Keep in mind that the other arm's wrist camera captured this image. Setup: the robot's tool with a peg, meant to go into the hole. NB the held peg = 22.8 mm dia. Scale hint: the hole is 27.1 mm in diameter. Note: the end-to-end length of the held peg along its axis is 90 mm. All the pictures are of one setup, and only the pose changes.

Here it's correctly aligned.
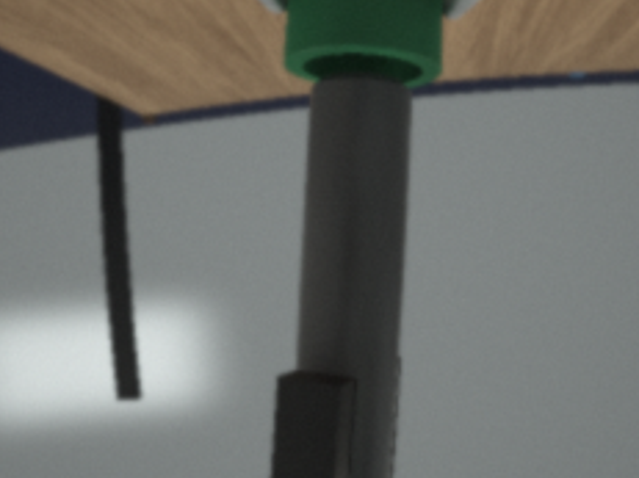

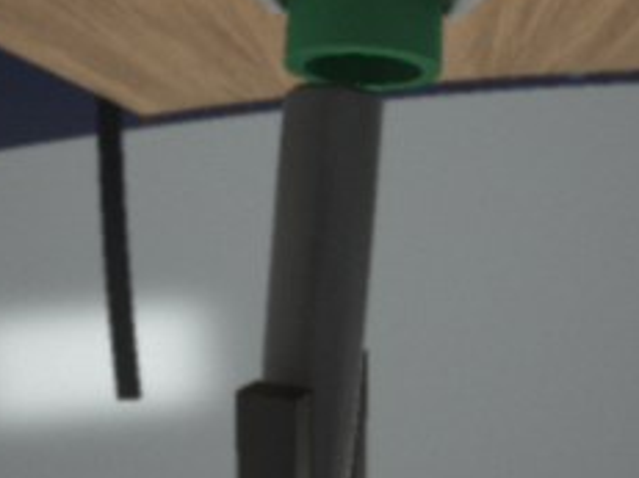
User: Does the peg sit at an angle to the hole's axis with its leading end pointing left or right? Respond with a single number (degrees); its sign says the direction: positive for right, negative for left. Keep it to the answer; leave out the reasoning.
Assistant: 2
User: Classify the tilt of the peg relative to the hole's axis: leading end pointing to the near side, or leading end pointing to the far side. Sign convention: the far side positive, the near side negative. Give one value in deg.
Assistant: -1
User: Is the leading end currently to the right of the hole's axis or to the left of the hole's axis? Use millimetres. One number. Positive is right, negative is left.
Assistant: -6.0

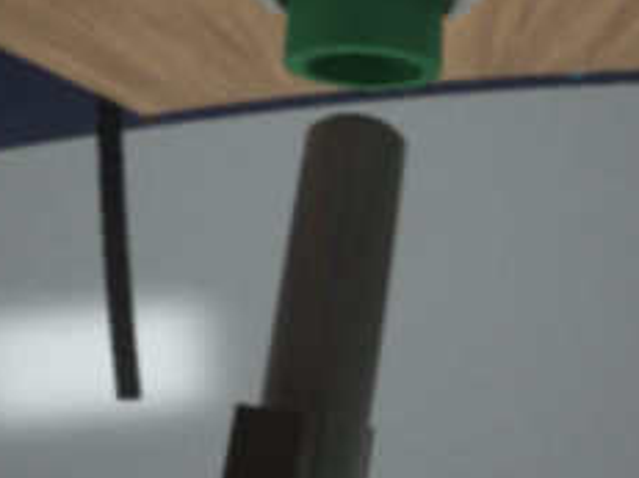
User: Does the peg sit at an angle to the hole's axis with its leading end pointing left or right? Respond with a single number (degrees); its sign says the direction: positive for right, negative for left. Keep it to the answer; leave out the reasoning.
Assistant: 5
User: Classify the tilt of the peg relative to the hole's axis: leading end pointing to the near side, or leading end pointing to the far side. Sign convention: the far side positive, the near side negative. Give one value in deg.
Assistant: 16
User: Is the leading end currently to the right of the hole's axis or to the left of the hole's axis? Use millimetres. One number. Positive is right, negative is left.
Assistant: -0.4

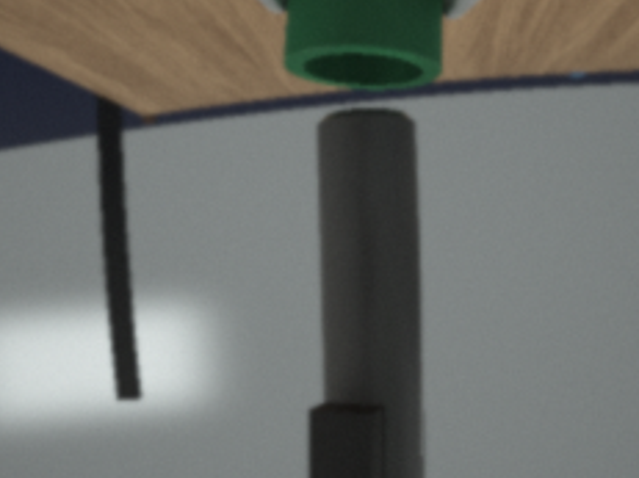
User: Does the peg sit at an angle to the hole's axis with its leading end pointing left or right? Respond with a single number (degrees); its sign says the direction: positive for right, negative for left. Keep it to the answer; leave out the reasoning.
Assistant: -5
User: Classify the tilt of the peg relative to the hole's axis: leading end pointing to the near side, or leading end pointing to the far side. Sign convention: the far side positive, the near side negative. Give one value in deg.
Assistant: 1
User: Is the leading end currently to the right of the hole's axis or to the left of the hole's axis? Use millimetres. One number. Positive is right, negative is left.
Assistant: 1.3

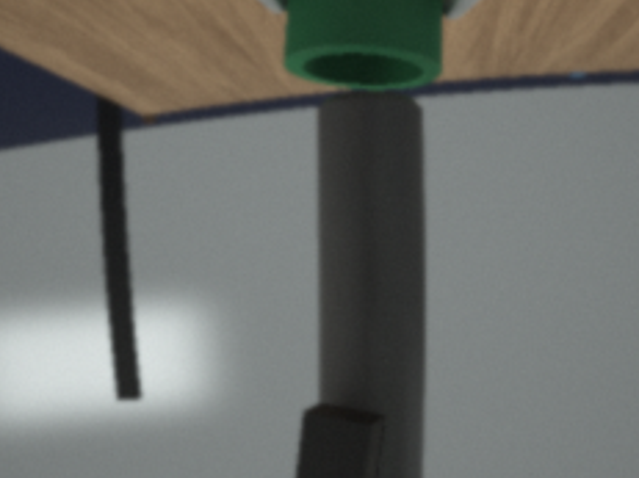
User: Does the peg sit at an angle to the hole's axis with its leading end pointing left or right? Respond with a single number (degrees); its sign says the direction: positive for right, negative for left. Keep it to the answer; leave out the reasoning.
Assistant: -3
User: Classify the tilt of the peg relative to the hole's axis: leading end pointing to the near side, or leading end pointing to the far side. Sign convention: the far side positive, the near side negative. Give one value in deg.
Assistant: 2
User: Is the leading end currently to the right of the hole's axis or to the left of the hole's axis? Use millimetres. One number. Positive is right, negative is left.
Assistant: 2.0

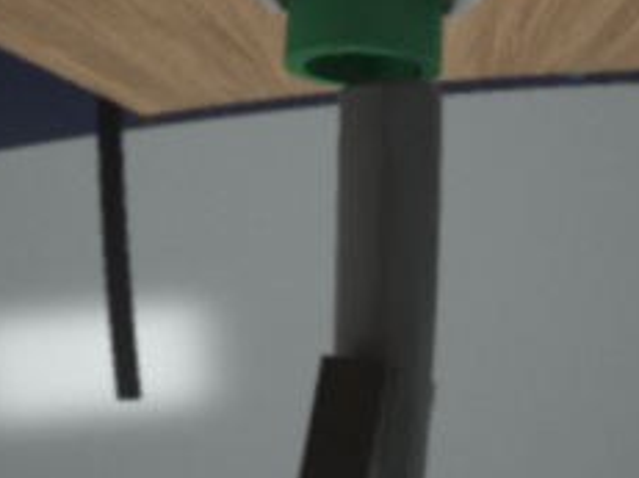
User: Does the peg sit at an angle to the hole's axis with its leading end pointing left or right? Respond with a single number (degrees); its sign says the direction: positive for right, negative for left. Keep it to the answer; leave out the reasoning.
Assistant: -1
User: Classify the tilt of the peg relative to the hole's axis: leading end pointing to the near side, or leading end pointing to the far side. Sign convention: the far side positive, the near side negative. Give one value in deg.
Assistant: -4
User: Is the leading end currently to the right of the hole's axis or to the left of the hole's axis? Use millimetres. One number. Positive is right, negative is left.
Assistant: 6.5

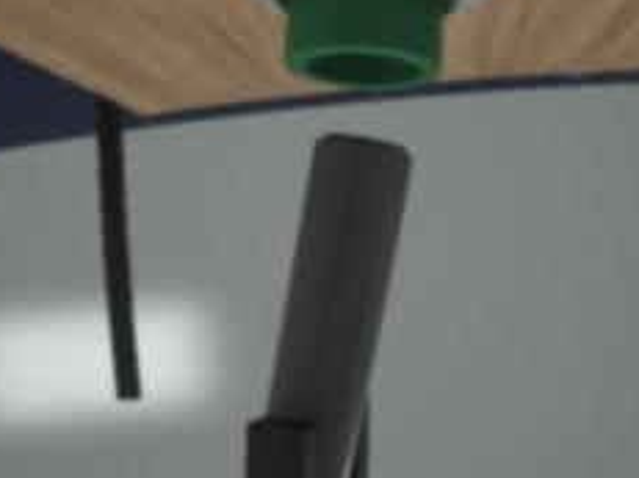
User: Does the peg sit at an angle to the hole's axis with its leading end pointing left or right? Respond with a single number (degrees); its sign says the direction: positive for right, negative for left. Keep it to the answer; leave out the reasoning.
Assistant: 8
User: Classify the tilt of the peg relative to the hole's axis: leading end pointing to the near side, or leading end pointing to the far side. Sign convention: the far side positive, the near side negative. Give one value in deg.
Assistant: -3
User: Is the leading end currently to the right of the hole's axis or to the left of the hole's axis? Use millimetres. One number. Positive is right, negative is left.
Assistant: 1.5

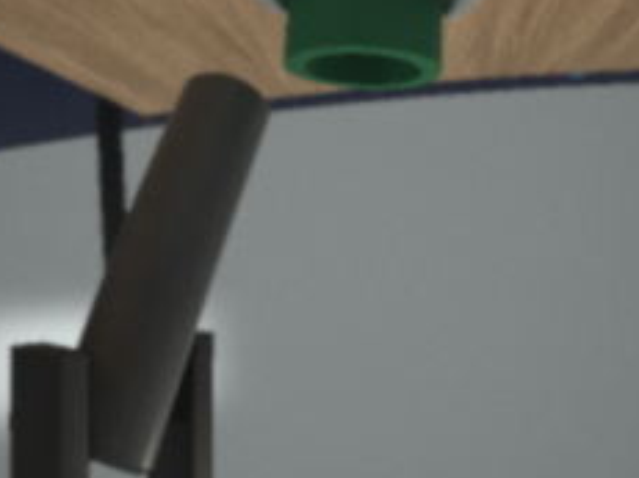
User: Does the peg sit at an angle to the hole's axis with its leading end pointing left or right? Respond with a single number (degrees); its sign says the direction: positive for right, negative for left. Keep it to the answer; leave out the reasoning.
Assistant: 13
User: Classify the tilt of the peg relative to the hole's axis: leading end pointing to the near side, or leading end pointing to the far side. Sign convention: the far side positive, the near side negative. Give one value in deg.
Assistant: 23
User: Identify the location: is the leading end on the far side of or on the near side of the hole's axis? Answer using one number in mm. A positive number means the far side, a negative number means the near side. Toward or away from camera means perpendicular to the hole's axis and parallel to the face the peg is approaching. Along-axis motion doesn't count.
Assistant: 16.0
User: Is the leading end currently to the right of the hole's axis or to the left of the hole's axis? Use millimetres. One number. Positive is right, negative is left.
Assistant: -30.7
